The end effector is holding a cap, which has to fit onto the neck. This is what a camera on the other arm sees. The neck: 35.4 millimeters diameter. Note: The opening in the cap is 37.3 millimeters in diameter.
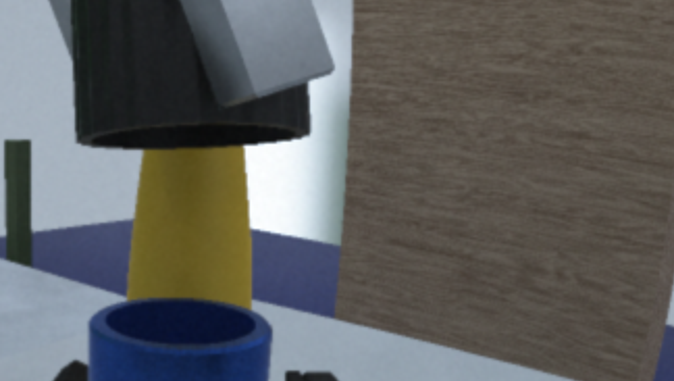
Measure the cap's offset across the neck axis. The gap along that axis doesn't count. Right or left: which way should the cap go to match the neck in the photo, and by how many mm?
Left, 1.3 mm

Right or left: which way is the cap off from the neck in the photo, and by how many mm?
Right, 1.3 mm

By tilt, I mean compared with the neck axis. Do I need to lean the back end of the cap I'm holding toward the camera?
Yes.

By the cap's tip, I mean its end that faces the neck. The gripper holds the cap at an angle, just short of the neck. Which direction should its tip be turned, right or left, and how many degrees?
Left, 4 degrees

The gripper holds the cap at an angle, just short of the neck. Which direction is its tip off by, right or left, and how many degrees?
Right, 4 degrees

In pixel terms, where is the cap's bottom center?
(193, 137)

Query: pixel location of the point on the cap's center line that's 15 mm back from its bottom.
(189, 58)

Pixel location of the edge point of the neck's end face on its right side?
(268, 323)

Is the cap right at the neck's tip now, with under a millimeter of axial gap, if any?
No

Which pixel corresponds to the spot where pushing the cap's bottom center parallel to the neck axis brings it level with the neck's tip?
(187, 319)

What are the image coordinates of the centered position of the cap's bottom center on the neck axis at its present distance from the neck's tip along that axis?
(186, 137)

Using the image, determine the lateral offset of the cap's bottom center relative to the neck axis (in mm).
1.4
